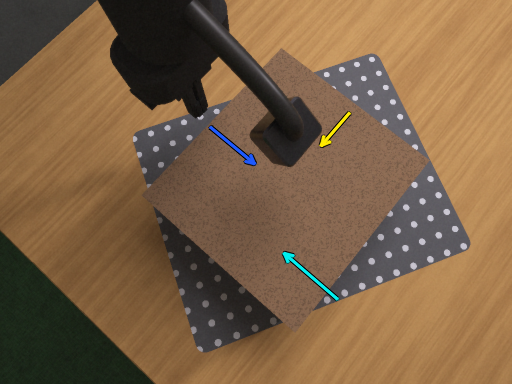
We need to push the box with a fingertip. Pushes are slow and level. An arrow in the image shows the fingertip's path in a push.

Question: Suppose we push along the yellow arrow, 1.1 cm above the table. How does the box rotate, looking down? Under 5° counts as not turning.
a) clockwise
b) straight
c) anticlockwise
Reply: b
